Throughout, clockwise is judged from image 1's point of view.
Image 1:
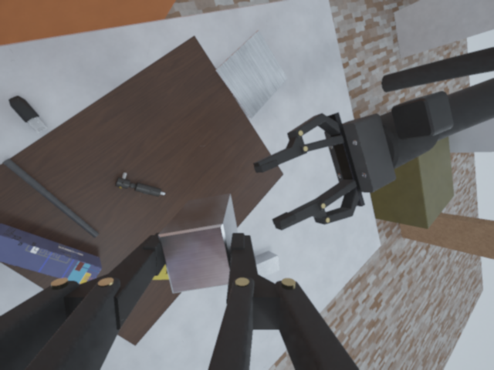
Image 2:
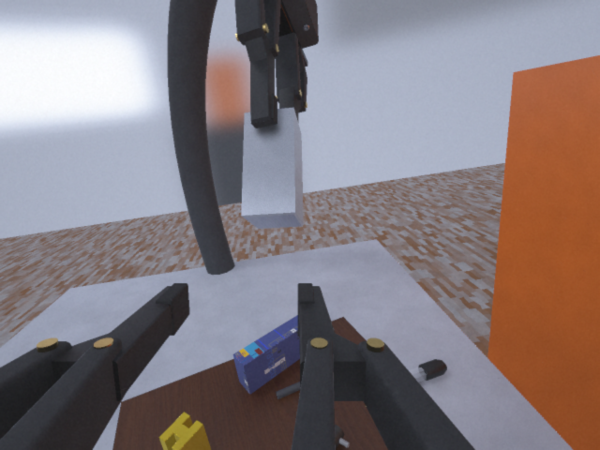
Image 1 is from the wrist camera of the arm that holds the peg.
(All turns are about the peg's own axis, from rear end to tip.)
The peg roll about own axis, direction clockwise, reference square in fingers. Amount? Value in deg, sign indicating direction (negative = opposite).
-10

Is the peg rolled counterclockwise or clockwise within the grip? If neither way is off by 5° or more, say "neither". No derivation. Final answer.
Counterclockwise
